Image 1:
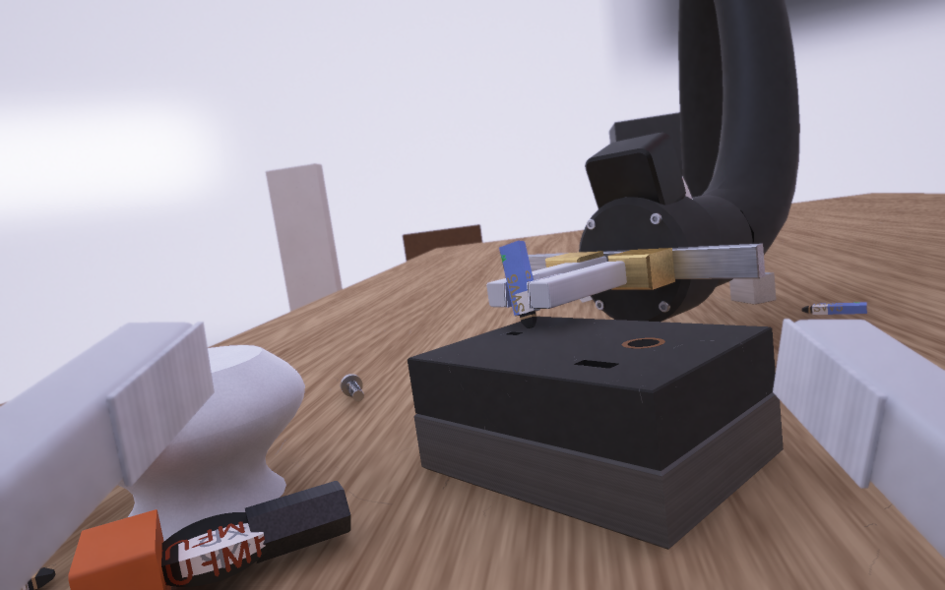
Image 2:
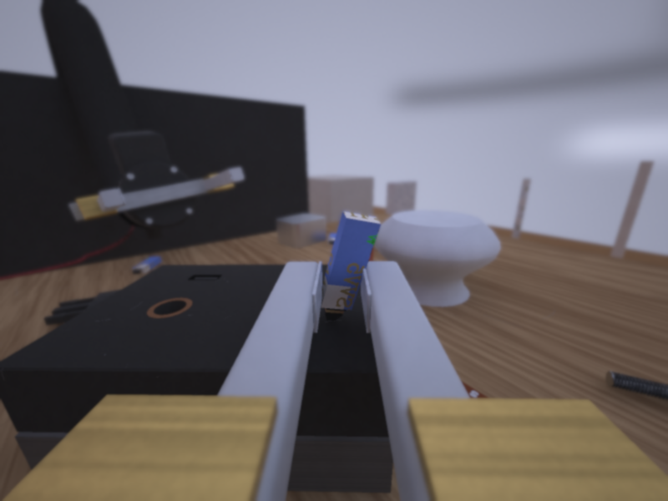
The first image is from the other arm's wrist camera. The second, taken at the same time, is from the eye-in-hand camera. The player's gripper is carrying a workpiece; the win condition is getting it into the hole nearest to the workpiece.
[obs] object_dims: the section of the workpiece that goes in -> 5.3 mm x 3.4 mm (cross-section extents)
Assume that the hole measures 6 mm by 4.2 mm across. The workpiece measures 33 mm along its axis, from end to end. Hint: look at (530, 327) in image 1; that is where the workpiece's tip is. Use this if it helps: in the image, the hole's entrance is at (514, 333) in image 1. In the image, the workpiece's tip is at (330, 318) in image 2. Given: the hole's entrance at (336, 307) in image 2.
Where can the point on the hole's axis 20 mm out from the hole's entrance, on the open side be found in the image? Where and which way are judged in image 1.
(507, 280)

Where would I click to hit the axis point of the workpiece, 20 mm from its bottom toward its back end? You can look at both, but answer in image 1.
(519, 276)

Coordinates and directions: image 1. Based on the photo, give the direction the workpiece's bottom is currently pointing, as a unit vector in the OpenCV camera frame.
[0.21, 0.97, -0.14]

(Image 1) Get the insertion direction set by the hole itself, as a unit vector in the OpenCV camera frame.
[0.14, 0.98, 0.14]

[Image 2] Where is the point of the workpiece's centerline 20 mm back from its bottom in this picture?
(347, 261)

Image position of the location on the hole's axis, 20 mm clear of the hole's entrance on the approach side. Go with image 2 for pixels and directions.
(336, 249)

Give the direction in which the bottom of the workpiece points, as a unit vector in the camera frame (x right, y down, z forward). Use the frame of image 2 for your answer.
[-0.24, 0.87, 0.43]

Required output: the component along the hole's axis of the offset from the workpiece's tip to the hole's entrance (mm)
0.6

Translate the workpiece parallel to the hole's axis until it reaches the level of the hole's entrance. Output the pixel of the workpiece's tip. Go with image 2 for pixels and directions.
(330, 320)

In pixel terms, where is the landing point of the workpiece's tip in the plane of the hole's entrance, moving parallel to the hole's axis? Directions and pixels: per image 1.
(530, 329)

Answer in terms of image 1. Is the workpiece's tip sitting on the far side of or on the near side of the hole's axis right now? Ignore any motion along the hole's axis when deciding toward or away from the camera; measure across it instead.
far side

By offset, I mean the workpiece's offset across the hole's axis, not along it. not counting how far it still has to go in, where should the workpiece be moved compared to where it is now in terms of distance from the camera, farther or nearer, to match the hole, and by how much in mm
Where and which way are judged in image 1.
nearer, 4.2 mm

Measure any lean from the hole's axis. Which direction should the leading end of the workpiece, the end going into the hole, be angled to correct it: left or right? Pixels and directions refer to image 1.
left

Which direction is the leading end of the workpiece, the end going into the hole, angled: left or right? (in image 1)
right

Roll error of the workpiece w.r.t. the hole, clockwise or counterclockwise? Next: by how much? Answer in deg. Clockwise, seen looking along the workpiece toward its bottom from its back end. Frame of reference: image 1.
12° counterclockwise

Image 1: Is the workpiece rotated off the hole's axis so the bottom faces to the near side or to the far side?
near side

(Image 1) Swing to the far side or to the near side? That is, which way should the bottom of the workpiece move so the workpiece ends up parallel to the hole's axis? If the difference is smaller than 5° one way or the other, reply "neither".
far side

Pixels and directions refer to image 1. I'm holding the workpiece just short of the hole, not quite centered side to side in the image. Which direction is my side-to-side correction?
Leftward.

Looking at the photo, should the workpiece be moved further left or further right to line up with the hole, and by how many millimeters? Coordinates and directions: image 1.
Further left, 6.4 mm

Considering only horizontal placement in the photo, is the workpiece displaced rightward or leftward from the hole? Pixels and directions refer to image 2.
It's displaced leftward.

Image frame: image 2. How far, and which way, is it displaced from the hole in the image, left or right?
2.0 mm left
